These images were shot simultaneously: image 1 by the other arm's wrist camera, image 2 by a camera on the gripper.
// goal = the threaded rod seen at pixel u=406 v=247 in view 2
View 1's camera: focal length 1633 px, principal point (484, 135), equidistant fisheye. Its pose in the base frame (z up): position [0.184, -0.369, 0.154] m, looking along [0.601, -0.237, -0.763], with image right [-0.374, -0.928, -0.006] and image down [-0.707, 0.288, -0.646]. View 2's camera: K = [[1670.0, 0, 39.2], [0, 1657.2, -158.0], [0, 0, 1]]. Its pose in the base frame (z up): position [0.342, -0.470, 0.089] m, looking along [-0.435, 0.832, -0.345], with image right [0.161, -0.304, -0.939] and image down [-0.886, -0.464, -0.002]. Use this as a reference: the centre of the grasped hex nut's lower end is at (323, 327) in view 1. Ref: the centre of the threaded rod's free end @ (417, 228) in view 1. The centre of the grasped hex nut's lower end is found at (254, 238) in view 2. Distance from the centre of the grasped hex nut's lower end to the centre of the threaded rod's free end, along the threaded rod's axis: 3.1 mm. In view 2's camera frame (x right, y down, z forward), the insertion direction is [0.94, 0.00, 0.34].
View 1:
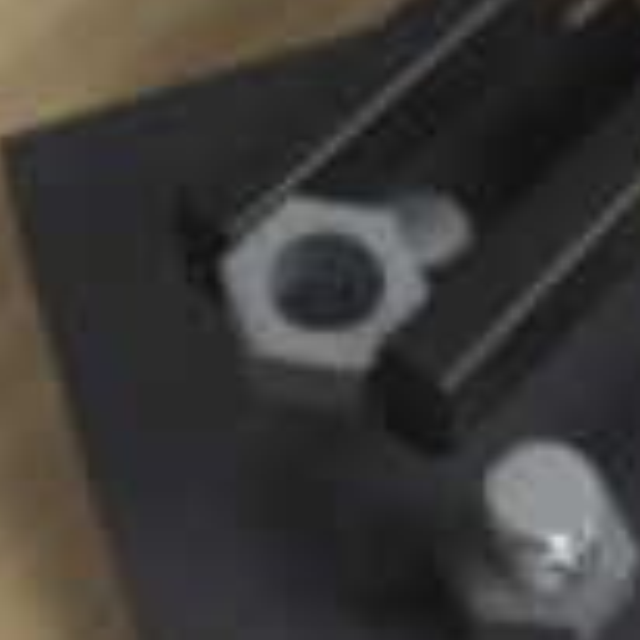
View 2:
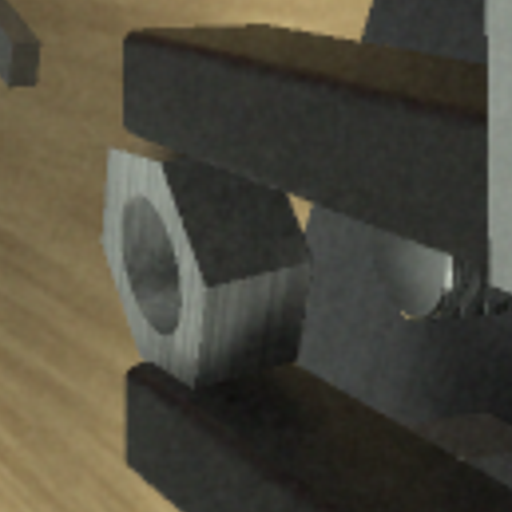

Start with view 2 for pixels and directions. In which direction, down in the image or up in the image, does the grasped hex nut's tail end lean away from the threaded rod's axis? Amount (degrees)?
Down, 8 degrees
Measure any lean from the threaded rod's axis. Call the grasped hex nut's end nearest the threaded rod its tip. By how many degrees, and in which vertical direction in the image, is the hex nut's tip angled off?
8° up
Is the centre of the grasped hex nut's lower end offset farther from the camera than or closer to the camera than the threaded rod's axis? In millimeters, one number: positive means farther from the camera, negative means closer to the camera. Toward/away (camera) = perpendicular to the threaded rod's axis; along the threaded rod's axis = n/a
15.7
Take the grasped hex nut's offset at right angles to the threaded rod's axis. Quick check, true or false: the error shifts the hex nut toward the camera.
False
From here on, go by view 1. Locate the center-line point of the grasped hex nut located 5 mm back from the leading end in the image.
(324, 300)
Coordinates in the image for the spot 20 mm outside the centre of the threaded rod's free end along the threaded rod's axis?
(409, 92)
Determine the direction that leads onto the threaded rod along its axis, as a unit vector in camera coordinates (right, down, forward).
[0.01, 0.65, 0.76]
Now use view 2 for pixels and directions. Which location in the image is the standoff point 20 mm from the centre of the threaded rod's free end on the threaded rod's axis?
(126, 273)
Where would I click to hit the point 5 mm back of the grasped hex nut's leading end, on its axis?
(193, 253)
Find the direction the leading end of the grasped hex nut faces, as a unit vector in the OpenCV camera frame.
[0.93, -0.13, 0.35]
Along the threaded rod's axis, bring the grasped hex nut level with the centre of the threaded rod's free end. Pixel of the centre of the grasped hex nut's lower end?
(291, 235)
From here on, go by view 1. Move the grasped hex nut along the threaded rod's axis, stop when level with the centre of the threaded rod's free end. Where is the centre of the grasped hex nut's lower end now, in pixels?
(326, 346)
